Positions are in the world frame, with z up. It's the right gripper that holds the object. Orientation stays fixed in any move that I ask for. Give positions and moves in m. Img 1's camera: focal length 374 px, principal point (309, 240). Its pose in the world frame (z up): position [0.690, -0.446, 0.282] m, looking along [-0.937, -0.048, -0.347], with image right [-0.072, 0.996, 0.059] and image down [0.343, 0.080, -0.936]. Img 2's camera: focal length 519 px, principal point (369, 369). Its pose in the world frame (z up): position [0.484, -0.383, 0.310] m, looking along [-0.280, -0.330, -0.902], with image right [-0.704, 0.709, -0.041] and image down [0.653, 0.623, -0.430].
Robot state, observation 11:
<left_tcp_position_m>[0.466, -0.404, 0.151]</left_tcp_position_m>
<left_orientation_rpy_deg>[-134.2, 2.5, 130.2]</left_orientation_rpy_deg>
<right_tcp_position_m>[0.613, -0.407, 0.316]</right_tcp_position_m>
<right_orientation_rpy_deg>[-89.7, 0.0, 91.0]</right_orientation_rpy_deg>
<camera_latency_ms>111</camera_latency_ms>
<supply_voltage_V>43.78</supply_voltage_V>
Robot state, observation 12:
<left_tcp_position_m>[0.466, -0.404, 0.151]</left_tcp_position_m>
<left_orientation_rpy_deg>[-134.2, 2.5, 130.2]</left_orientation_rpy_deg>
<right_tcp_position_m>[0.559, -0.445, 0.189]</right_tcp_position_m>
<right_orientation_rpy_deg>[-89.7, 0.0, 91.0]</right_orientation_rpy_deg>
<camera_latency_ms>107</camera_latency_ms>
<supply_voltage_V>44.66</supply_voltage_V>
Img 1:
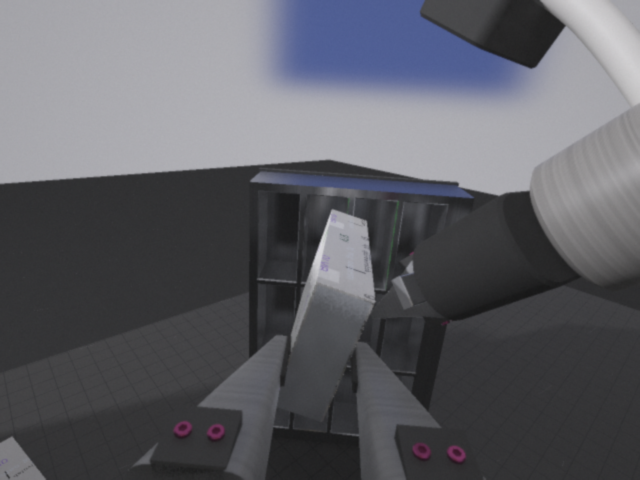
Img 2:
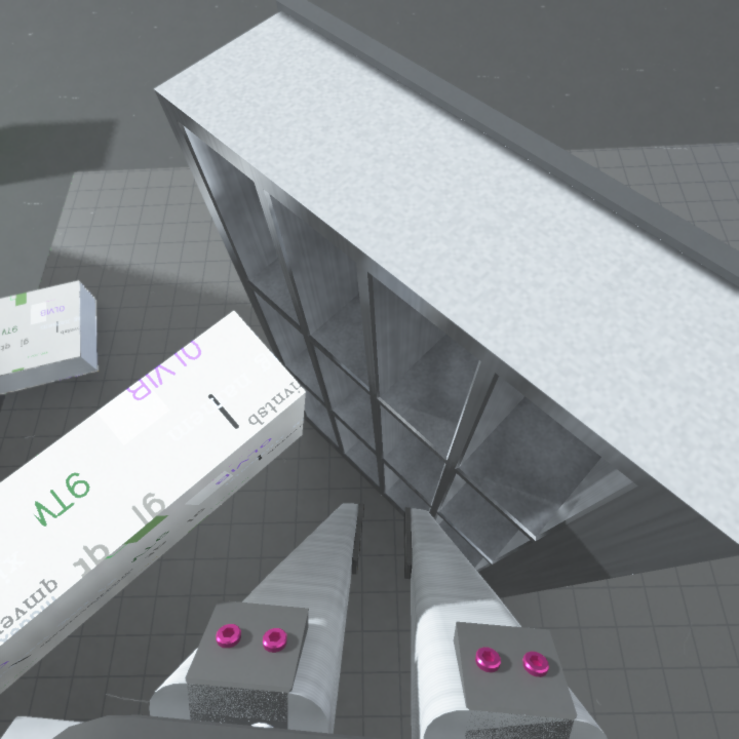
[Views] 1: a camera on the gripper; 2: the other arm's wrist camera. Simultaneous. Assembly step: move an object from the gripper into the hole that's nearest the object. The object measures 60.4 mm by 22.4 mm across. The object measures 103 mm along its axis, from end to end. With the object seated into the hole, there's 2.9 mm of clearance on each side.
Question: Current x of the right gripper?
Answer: 0.559 m
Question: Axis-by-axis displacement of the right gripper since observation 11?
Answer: [-0.054, -0.038, -0.127]
